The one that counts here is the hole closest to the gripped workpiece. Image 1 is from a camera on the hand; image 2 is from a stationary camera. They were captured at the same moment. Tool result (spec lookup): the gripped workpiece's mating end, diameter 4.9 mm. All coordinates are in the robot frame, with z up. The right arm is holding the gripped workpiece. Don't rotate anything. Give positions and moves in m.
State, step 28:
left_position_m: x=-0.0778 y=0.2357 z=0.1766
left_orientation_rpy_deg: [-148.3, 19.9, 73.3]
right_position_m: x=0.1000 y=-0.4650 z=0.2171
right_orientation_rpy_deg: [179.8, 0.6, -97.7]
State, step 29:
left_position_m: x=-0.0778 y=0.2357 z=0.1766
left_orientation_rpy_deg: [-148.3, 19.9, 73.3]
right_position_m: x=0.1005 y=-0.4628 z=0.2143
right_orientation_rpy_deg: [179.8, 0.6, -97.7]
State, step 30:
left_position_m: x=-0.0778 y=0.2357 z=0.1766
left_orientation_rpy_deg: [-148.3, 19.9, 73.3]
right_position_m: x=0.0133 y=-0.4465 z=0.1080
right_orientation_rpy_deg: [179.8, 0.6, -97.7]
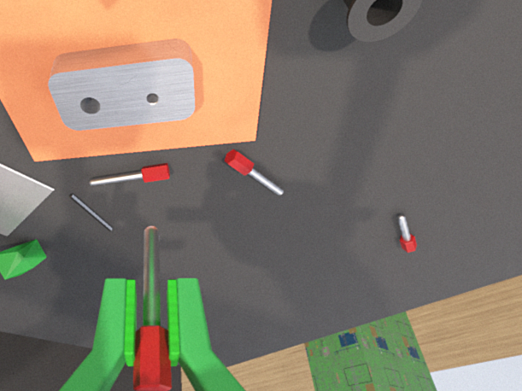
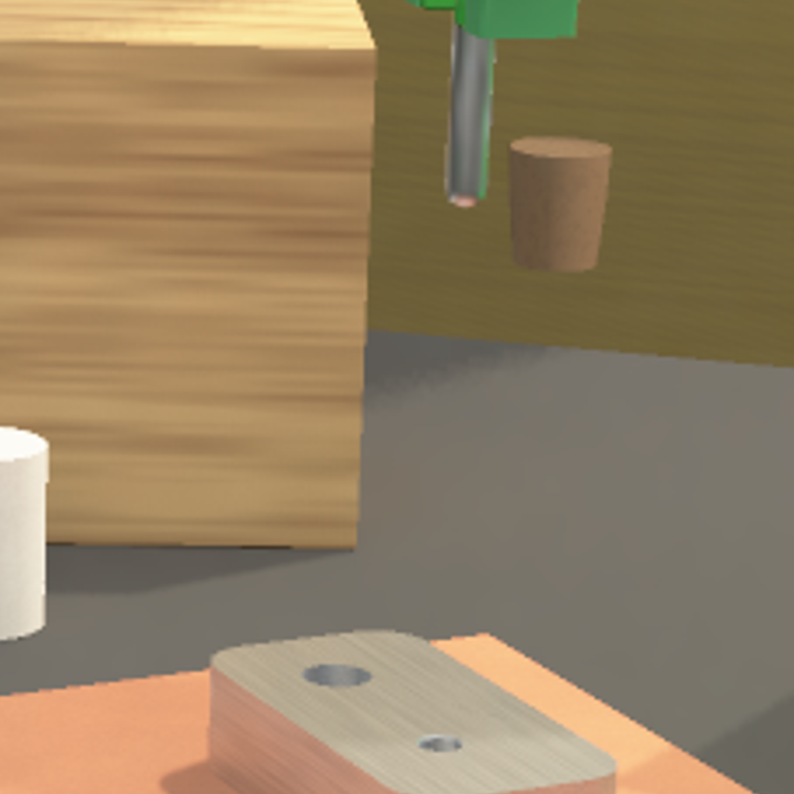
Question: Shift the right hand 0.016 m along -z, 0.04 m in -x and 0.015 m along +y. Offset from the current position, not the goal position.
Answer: x=-0.0400 y=0.0150 z=-0.0160
